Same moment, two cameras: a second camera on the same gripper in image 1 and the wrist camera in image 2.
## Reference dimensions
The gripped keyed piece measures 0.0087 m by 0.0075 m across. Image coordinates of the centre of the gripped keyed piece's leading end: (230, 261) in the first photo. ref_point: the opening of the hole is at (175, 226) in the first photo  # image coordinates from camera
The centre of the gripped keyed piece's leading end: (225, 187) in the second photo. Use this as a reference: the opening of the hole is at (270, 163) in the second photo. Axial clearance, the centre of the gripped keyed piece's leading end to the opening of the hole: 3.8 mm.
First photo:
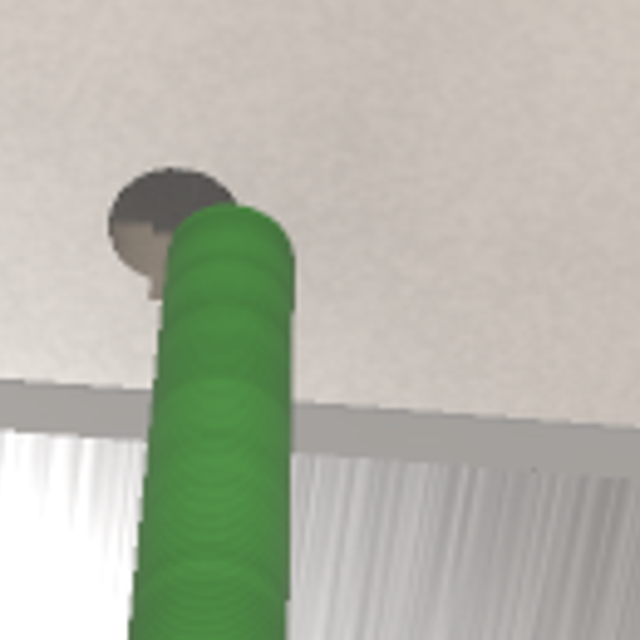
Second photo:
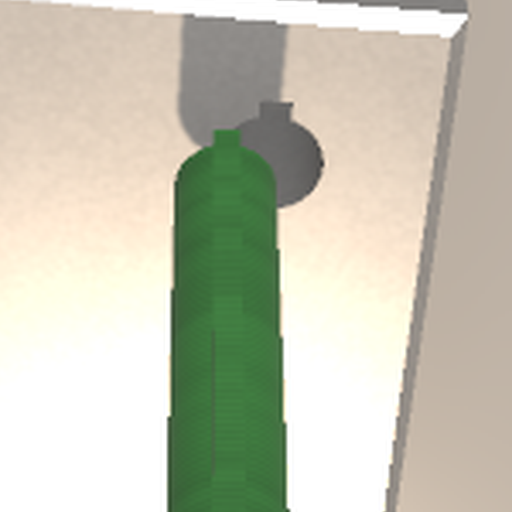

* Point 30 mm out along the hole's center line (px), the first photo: (162, 529)
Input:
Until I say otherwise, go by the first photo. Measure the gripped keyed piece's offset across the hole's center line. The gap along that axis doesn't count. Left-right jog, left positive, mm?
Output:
3 mm
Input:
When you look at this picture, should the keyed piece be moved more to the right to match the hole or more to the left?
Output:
left
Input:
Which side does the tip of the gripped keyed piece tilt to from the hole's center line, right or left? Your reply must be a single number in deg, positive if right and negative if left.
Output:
1
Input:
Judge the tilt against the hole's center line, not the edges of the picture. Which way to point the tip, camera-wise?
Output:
Toward the camera.
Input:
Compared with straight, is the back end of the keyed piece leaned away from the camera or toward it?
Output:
Toward the camera
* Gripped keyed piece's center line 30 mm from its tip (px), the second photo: (227, 453)
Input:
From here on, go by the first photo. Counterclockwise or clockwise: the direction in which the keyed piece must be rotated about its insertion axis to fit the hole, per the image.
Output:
clockwise
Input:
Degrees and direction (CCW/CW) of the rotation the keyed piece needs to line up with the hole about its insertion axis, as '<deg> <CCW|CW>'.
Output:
4 CW
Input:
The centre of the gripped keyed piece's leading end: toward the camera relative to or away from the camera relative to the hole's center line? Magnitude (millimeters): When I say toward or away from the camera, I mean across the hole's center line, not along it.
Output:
0 mm
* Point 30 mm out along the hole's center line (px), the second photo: (269, 392)
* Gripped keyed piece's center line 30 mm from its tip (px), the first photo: (213, 542)
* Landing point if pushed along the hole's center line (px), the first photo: (230, 228)
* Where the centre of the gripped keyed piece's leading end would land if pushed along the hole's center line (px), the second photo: (226, 161)
